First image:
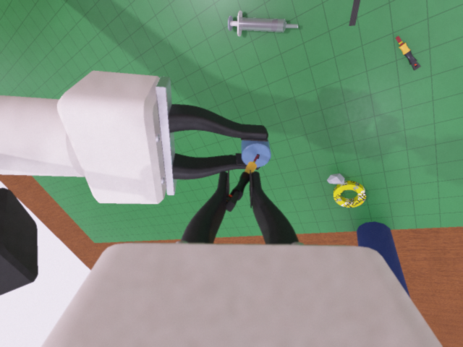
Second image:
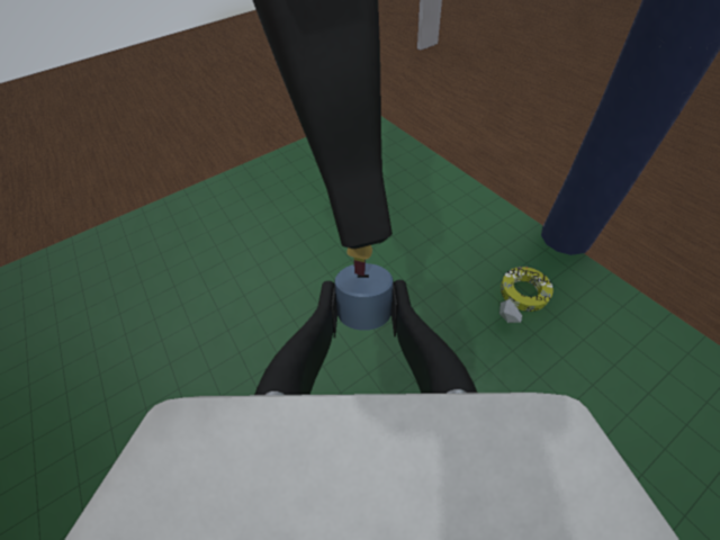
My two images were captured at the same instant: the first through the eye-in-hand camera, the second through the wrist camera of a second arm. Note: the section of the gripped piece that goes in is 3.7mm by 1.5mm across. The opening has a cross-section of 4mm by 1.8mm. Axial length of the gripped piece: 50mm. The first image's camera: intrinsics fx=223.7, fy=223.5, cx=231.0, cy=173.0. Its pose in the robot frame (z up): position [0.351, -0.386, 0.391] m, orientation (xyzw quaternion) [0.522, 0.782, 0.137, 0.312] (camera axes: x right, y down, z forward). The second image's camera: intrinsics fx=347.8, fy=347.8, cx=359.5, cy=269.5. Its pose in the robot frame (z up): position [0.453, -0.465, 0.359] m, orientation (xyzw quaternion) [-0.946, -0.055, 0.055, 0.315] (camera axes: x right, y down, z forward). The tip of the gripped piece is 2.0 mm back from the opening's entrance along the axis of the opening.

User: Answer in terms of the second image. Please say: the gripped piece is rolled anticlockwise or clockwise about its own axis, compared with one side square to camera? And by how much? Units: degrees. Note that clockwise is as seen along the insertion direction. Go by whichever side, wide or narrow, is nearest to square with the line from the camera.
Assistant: Can't tell exactly from this view: somewhere between 24.0° clockwise and 22.0° anticlockwise. I'd look again from closer, or from another side.
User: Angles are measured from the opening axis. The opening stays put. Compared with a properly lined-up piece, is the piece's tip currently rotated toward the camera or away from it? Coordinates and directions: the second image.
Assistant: The tip is rotated 20.6° away from the camera.
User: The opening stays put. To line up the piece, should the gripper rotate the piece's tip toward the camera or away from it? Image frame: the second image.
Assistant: Rotate the tip 20.6° toward the camera.
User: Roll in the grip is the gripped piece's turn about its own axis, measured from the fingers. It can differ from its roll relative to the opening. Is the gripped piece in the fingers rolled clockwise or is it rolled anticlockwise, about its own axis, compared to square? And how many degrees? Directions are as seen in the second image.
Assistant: Hard to tell from this view: probably between 33.0° clockwise and 13.0° anticlockwise. A closer look or another angle would help.
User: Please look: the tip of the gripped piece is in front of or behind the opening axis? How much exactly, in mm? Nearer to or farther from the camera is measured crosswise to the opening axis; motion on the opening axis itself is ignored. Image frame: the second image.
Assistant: in front, 1 mm
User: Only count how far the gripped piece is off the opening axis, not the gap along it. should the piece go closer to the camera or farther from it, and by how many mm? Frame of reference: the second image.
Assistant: farther from the camera, 1 mm
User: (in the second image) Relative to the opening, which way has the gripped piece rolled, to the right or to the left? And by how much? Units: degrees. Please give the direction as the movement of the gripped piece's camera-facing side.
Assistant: Can't tell exactly from this view: somewhere between 45.0° left and 0.0°. I'd look again from closer, or from another side.
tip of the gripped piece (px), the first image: [256, 156]
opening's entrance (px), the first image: [257, 156]
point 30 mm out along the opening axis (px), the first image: [261, 186]
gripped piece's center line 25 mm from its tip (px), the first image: [245, 178]
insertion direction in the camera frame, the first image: [0.02, -0.65, 0.76]
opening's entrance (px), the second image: [363, 276]
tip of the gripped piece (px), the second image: [359, 273]
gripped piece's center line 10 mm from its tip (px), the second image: [359, 255]
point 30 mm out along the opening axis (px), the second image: [362, 197]
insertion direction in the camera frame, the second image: [0.02, 0.84, 0.55]
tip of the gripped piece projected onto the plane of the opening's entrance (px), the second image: [359, 277]
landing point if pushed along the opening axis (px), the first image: [256, 155]
